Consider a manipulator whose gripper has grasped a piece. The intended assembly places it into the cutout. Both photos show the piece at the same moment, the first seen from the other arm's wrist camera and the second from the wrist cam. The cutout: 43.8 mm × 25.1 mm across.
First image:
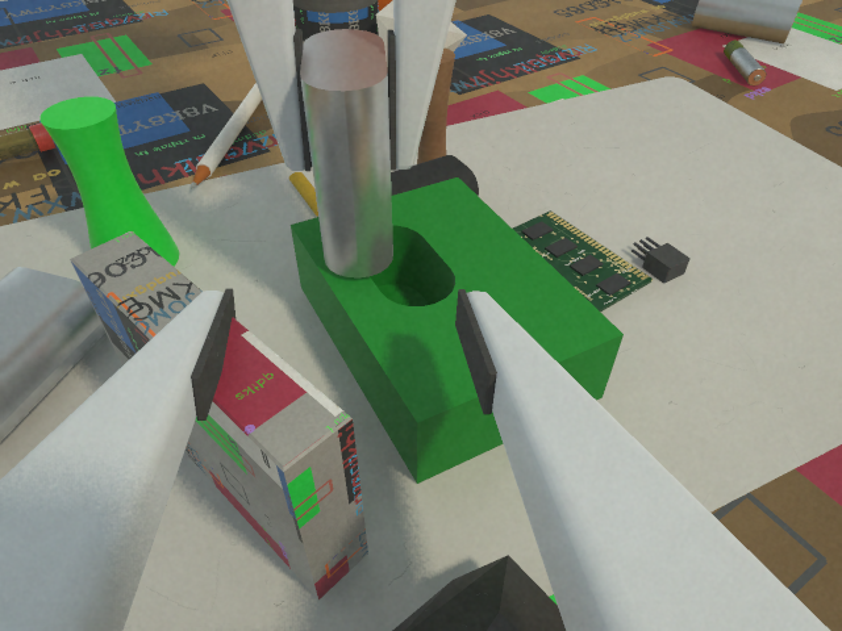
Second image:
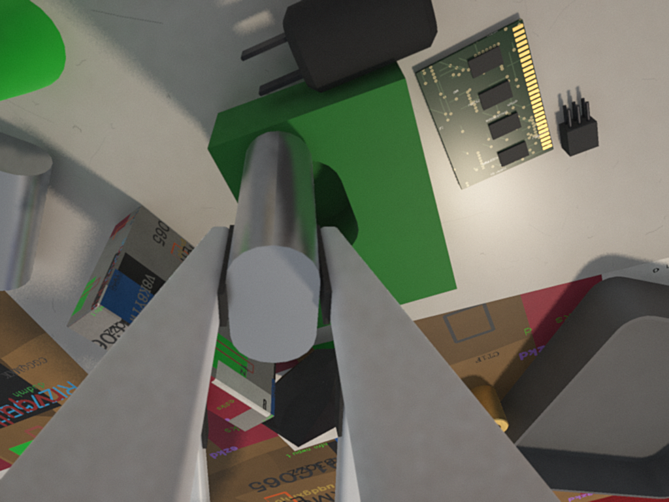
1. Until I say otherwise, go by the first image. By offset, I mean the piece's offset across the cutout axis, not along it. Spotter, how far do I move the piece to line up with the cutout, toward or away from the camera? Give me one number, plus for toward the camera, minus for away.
+11.8 mm

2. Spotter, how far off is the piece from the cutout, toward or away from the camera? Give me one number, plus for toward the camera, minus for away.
-11.8 mm

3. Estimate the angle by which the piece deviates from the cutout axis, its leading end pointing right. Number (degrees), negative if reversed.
0
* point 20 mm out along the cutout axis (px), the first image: (402, 212)
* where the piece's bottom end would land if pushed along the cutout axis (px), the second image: (278, 183)
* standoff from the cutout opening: 2.1 mm

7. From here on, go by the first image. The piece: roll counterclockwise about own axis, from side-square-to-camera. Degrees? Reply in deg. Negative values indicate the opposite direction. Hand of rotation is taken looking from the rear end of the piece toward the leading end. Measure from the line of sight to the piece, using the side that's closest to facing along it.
-2
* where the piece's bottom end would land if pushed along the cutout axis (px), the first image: (358, 243)
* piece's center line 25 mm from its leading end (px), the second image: (277, 228)
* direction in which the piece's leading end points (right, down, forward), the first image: [-0.01, 0.71, 0.70]
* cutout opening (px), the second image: (317, 212)
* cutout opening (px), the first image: (403, 263)

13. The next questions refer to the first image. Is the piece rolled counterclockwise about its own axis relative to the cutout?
no

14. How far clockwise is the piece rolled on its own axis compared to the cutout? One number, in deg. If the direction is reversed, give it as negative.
23

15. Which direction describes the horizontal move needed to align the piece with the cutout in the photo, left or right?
Right

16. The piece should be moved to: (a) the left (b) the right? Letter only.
b
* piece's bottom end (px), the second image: (278, 186)
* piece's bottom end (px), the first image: (358, 238)
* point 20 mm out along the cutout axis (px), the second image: (320, 245)
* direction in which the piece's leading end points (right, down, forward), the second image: [-0.07, -0.62, 0.78]

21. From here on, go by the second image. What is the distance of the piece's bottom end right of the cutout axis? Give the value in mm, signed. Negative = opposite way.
-13.8

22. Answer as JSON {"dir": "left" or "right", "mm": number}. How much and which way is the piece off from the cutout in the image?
{"dir": "left", "mm": 13.8}
